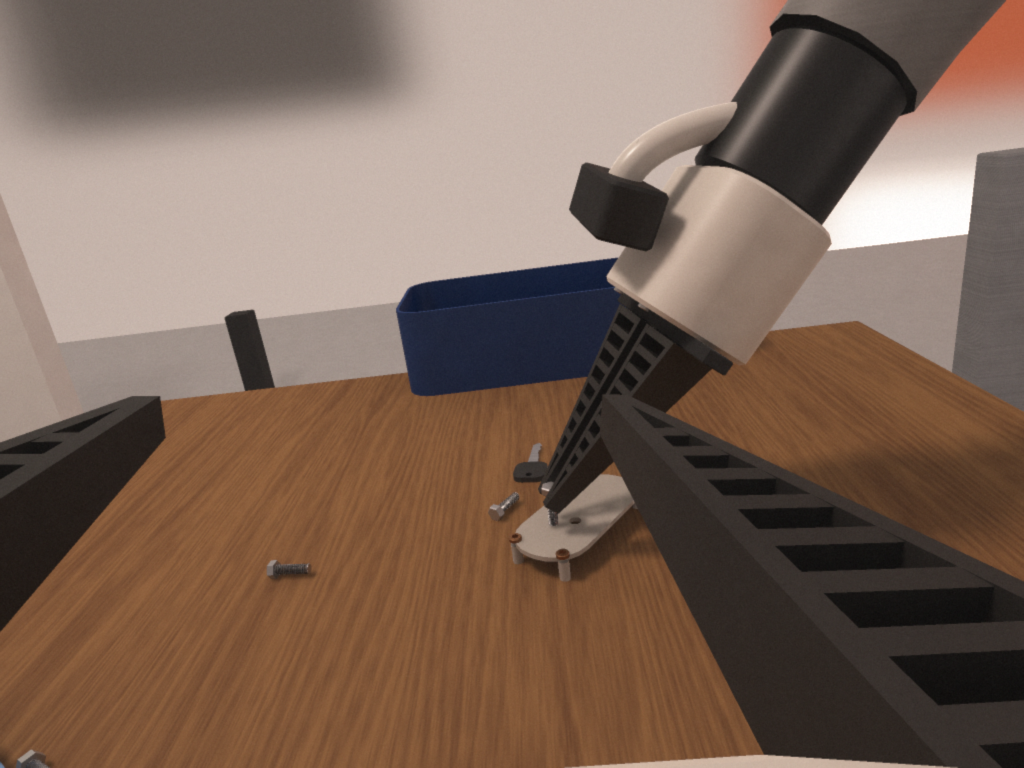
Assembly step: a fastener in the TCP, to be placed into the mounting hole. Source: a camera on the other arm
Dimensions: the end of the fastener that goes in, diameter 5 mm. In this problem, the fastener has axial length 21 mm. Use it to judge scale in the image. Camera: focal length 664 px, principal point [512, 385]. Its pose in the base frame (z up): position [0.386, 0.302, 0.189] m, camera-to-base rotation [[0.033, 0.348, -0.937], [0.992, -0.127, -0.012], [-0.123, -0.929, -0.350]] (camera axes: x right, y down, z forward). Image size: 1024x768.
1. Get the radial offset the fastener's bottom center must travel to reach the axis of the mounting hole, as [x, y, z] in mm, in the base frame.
[-2.3, 10.6, 0.0]

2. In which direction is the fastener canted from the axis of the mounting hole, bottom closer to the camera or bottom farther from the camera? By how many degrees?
Closer, 1°

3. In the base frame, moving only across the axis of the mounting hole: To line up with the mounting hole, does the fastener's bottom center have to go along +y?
Yes

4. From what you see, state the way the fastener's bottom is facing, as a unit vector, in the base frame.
[0.02, -0.02, -1.00]

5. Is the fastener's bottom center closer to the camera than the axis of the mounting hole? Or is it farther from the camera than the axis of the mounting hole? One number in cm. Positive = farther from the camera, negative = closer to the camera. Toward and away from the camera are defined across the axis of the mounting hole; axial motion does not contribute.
-0.28

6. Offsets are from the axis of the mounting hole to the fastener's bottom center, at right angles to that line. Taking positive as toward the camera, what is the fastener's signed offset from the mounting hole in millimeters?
+2.8 mm

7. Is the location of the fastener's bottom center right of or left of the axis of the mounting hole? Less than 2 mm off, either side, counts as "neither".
Left

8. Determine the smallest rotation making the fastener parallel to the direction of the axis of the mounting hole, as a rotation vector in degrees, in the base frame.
[1, 1, 0]
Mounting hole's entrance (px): [575, 520]
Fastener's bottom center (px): [553, 523]
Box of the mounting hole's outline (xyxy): [568, 517, 581, 524]
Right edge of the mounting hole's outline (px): [581, 520]
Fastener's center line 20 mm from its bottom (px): [550, 487]
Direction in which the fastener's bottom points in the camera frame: [0.11, 0.94, 0.33]
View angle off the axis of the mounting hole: 57°
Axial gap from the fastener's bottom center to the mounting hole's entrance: 0.12 cm
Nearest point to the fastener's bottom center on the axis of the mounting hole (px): [574, 518]
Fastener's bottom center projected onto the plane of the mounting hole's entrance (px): [554, 526]
